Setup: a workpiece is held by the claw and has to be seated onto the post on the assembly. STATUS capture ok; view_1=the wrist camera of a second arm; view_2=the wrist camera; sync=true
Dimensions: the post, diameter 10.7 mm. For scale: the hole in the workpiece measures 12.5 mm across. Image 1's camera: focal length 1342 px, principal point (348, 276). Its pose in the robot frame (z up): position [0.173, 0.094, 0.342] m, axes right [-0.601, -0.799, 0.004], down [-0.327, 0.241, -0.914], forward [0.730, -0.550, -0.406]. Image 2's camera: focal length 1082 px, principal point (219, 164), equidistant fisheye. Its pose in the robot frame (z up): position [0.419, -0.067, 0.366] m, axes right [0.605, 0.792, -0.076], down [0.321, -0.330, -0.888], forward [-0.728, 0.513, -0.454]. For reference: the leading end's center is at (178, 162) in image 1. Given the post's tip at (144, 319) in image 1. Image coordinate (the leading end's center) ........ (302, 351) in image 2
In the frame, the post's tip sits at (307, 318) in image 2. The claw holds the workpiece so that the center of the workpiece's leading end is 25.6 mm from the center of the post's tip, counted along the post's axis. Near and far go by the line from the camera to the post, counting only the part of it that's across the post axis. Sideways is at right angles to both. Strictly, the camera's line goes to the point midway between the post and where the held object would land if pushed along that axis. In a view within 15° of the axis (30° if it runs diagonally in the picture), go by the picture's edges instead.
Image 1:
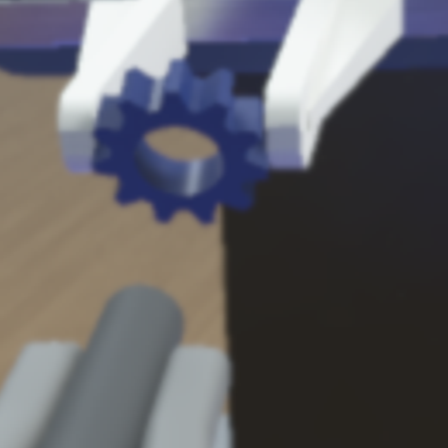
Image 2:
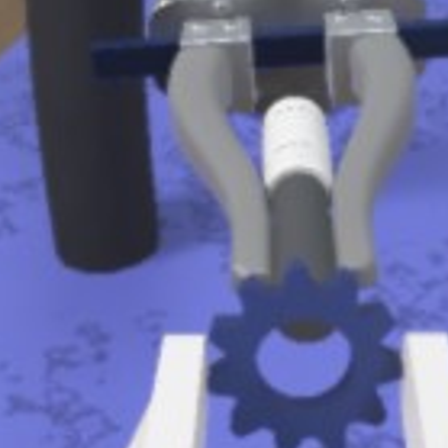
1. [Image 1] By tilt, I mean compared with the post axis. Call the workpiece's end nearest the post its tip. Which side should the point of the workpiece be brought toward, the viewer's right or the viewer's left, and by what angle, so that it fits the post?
The viewer's left, 9°
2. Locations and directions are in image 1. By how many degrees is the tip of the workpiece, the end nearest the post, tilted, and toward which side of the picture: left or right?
9° to the right
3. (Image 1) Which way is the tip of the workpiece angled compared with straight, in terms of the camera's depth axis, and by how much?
Away from the camera, 18°
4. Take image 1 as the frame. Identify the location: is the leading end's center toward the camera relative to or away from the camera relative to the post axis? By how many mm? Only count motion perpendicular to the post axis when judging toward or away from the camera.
Toward, 11 mm
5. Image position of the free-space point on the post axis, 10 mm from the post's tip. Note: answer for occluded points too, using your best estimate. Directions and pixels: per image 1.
(157, 285)
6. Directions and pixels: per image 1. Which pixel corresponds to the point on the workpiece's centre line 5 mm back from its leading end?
(182, 139)
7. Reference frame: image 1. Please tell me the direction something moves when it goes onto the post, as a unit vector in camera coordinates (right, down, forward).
[-0.04, 0.43, -0.90]
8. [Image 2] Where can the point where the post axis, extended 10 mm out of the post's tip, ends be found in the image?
(309, 355)
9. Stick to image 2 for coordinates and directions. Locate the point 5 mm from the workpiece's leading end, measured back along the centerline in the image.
(304, 361)
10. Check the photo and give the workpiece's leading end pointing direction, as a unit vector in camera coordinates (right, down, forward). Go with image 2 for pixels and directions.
[0.04, -0.09, 1.00]
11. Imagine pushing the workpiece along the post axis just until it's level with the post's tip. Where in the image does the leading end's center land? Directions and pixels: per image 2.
(297, 254)
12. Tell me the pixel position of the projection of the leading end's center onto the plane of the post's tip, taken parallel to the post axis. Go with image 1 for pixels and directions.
(146, 235)
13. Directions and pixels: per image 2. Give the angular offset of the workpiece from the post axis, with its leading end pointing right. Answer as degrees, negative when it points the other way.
-1
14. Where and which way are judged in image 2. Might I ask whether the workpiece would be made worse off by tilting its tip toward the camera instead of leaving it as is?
No
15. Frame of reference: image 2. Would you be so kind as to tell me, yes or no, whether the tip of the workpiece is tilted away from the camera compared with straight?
Yes
